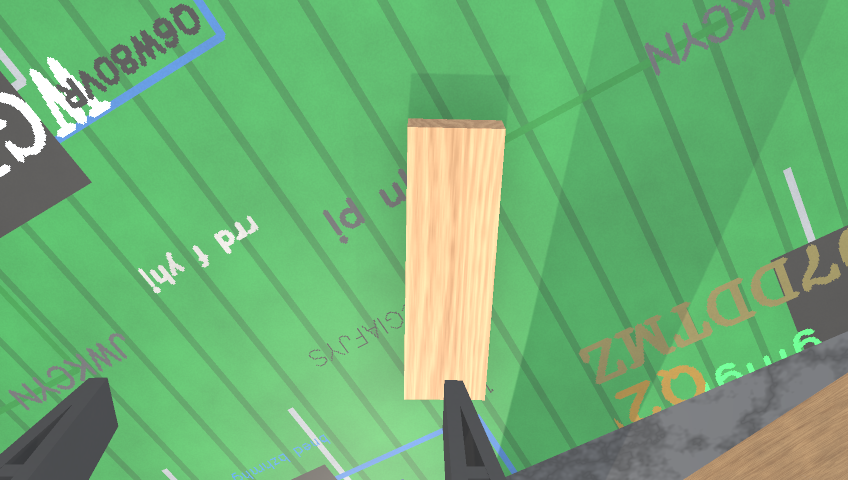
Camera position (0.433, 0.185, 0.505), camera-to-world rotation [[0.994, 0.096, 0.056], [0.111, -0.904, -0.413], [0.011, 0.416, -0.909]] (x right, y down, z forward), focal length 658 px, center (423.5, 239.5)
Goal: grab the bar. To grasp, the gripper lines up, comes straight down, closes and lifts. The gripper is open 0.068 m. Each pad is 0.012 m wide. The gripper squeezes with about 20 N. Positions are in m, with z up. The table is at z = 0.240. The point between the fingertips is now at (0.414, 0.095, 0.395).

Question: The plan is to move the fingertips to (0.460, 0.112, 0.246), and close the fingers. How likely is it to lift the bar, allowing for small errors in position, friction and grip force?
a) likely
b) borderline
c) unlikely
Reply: a

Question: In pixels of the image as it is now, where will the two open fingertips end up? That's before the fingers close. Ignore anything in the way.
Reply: (379, 142) and (546, 144)

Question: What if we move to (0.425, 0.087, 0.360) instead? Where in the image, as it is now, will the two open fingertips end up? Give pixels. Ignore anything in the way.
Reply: (214, 345) and (475, 347)

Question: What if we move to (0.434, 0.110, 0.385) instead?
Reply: (225, 321) and (543, 323)

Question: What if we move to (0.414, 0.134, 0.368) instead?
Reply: (150, 181) and (460, 184)

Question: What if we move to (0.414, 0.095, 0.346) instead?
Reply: (187, 288) and (436, 290)

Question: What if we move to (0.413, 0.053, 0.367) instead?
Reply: (164, 458) and (415, 460)

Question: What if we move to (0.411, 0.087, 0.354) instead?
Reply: (169, 326) and (424, 328)

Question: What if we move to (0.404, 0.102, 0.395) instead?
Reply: (59, 371) and (398, 373)
